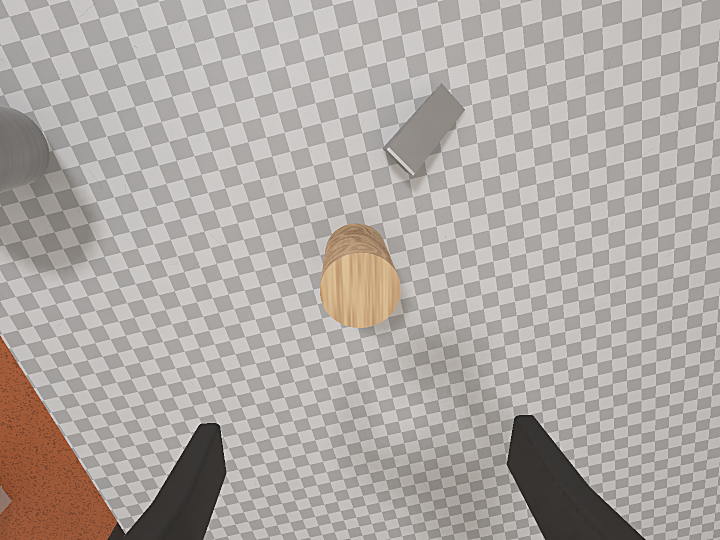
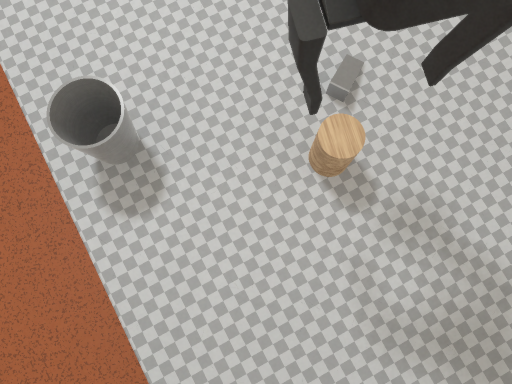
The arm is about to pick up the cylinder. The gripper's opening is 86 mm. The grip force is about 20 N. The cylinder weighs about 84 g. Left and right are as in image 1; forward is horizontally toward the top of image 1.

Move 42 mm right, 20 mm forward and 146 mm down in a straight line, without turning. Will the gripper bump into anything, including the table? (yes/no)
yes
